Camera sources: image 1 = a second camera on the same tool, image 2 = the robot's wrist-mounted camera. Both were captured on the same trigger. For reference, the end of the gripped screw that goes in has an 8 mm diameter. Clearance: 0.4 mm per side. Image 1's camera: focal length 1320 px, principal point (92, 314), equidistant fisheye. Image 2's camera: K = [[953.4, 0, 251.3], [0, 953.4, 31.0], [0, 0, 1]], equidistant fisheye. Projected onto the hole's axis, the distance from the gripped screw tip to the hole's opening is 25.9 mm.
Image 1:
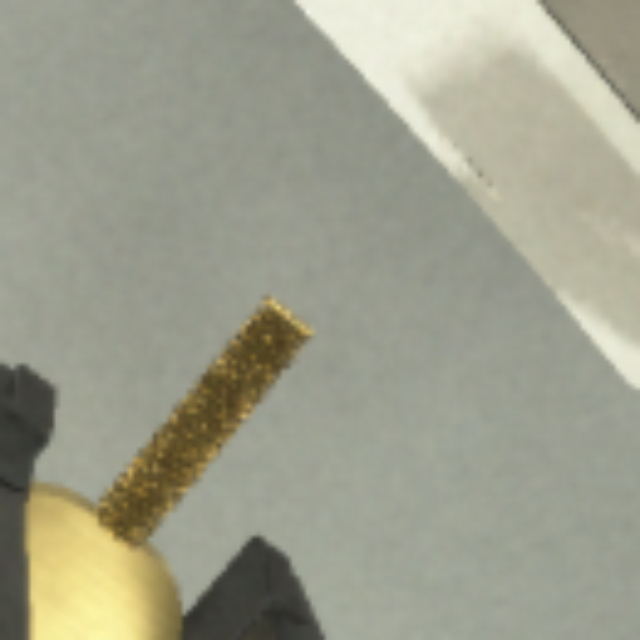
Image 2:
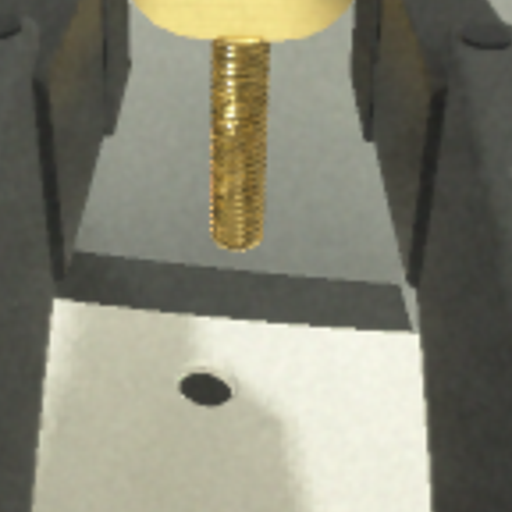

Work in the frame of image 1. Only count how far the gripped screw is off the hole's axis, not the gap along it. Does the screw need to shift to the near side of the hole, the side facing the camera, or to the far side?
near
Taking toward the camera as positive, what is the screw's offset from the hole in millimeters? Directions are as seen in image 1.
-5.1 mm
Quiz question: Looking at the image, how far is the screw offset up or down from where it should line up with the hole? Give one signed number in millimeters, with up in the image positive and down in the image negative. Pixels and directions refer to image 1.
+1.7 mm
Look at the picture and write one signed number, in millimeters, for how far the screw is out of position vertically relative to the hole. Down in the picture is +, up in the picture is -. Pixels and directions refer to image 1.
-1.7 mm
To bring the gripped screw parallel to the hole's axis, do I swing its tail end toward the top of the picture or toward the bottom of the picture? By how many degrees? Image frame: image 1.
9° up
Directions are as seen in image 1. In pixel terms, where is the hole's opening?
(469, 167)
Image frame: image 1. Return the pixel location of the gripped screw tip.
(291, 313)
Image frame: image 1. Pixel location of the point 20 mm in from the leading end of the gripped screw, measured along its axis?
(184, 445)
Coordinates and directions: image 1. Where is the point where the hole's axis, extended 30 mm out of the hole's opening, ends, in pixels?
(273, 350)
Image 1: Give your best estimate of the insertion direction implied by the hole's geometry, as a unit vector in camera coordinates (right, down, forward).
[0.72, -0.68, -0.15]
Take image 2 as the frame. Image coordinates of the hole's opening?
(206, 382)
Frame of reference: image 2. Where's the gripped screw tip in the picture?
(236, 235)
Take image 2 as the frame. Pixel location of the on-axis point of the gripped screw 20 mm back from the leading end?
(239, 118)
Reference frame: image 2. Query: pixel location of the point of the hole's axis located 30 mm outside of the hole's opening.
(239, 235)
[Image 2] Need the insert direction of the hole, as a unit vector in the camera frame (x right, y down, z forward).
[-0.18, 0.90, 0.41]
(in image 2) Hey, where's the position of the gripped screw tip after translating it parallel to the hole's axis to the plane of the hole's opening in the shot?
(209, 359)
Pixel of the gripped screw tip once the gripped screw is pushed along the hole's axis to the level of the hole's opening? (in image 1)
(455, 161)
